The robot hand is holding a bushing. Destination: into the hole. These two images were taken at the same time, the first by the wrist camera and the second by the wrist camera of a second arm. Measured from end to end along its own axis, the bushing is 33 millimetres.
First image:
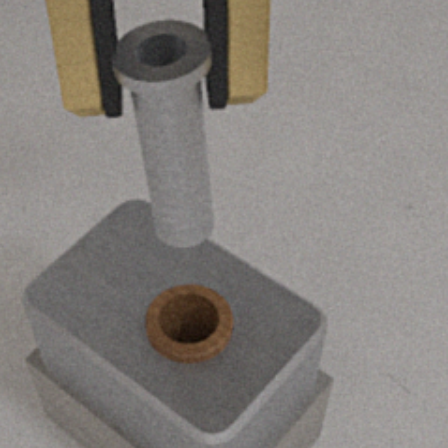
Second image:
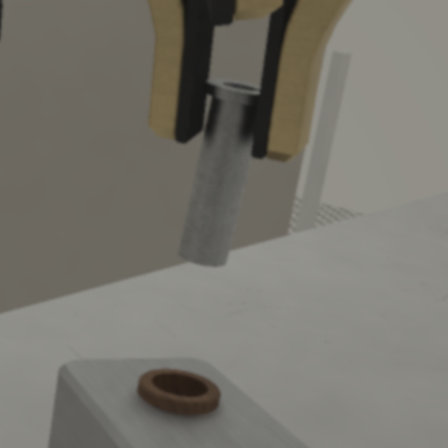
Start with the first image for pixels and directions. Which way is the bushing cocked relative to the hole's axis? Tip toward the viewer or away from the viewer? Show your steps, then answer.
If it were straight, the bushing would be seen about 40° from end-on
It's seen about 43° from end-on
Its top leans 43 - 40 = 3° away from the viewer, so its tip points toward the viewer
=> Toward
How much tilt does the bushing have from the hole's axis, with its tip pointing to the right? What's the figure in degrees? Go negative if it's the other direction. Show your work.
Tip at (184, 225)
30 mm back along its center line: (163, 68)
If it were straight, that would be at (177, 73)
The difference has a component of 13.5 px to the left
At about 7.72 px/mm, that's 13.5 / 7.72 = 1.7 mm
Its top leans asin(1.7 / 30) = 3° that way, so its tip points to the right
=> 3
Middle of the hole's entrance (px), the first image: (188, 318)
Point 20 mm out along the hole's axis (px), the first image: (185, 251)
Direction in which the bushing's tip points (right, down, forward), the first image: [0.13, 0.57, 0.81]
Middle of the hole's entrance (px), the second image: (180, 384)
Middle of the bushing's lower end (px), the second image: (202, 257)
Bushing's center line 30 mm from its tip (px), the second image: (237, 102)
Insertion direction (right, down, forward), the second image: [-0.13, 0.94, 0.31]
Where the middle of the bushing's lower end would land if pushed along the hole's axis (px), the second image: (179, 384)
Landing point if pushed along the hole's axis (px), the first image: (189, 317)
